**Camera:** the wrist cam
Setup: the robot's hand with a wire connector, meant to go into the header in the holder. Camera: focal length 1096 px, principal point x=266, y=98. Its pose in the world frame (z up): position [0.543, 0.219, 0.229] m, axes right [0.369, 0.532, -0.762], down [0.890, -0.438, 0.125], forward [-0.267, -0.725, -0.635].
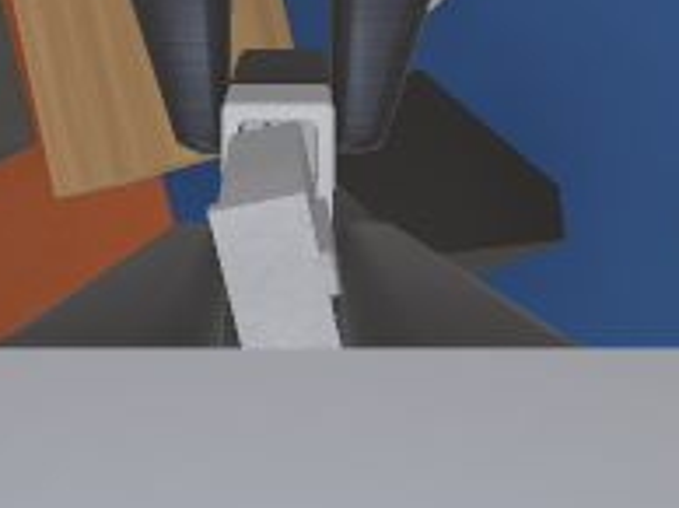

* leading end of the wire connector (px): x=277, y=187
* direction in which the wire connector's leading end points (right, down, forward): [0.01, -0.24, 0.97]
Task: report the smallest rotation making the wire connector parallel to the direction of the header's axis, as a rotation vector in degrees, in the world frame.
[0, -2, 2]
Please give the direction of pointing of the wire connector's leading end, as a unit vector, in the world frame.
[-0.47, -0.59, -0.66]
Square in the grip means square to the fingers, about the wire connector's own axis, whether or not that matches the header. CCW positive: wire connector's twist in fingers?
+12°
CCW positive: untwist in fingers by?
-12°
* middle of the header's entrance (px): x=278, y=185
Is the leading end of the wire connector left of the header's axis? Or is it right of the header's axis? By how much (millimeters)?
0.0 mm
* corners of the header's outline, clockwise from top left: x=238, y=119, x=317, y=119, x=317, y=249, x=239, y=248
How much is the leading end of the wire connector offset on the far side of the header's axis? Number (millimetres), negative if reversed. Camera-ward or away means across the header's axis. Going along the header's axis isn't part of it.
-0.1
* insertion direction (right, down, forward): [0.03, -0.20, 0.98]
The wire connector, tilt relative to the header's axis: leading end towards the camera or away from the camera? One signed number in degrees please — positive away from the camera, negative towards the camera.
-2
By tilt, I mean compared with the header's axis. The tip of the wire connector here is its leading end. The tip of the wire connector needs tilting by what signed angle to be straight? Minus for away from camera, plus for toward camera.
-2°
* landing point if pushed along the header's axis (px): x=278, y=184
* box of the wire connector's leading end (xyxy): [227, 119, 327, 254]
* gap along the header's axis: 1.5 mm
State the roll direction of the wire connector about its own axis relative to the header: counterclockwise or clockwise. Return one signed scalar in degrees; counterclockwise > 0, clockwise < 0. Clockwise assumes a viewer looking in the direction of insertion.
+12
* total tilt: 3 deg
